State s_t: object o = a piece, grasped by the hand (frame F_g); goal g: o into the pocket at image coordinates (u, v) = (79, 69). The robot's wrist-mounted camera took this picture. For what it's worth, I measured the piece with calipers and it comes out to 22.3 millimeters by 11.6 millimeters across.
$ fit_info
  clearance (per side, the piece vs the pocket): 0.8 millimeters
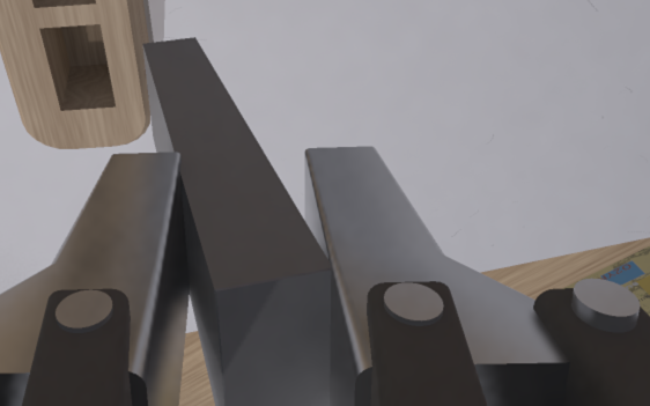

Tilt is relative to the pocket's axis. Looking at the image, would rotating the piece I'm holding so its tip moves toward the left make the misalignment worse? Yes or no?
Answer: Yes

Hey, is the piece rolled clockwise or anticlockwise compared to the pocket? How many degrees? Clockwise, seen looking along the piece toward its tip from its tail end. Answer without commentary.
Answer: clockwise, 1°

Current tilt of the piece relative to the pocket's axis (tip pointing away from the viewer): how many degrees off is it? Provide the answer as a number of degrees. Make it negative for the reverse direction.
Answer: 21

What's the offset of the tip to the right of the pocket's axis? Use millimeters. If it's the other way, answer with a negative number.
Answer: 21

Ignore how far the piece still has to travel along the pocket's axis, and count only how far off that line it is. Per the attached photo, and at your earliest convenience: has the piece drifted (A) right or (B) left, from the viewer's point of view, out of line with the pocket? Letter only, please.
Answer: A
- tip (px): (173, 88)
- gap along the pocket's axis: 7 mm
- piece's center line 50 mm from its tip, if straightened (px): (171, 283)
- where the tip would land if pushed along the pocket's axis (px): (173, 69)
